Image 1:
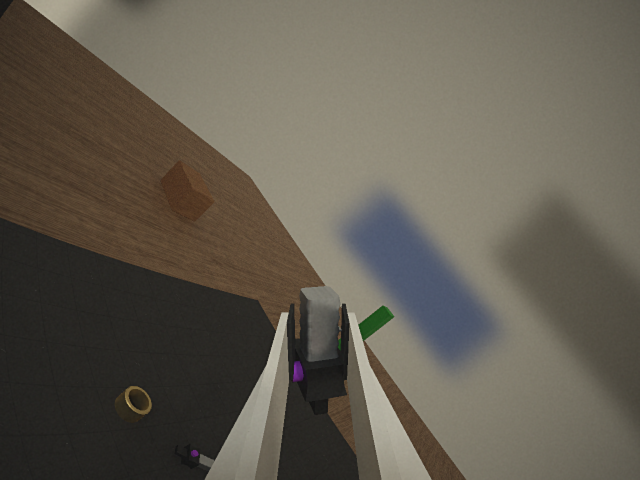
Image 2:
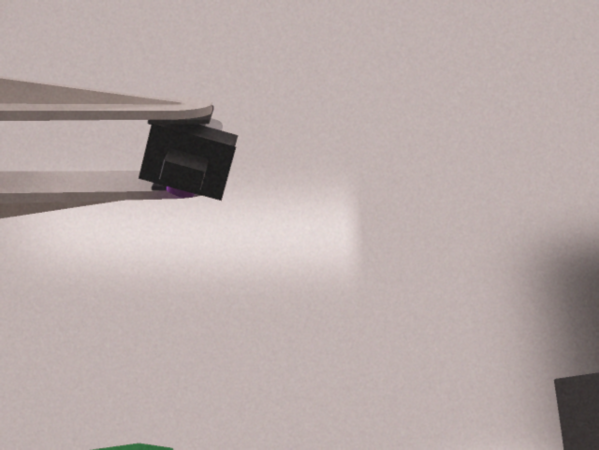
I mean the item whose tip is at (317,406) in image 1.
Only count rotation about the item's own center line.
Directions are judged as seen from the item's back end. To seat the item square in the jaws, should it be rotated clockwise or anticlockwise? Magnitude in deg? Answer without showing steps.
Clockwise, 16 degrees

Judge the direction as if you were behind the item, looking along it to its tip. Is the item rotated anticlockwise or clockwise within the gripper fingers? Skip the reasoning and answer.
Anticlockwise

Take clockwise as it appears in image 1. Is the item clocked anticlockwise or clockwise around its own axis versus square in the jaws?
Anticlockwise

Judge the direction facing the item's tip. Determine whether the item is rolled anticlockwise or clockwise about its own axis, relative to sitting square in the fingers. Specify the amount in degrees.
Clockwise, 16 degrees
